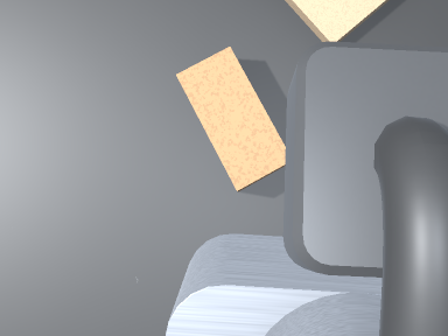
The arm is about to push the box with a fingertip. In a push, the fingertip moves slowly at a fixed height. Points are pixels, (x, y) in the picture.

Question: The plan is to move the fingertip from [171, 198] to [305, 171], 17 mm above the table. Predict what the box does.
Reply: It slides, and turns counterclockwise by about 45° (seen from above).
